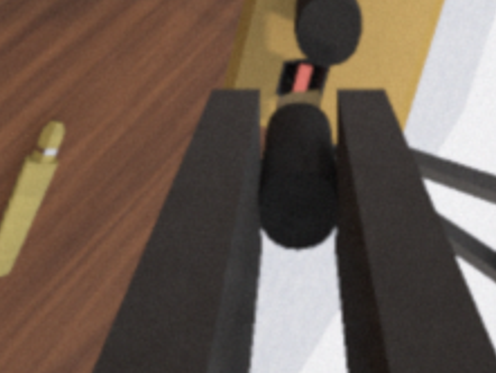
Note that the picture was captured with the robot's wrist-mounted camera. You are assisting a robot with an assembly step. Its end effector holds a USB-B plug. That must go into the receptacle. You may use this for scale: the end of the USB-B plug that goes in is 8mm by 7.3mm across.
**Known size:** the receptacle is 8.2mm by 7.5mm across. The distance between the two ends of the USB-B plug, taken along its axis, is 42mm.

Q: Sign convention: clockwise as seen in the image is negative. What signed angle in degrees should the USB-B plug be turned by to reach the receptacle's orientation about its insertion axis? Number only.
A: -18

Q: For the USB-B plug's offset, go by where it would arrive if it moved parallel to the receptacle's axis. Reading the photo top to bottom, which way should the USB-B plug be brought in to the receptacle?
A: Toward the top

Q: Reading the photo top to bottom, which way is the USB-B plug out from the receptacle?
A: Toward the bottom
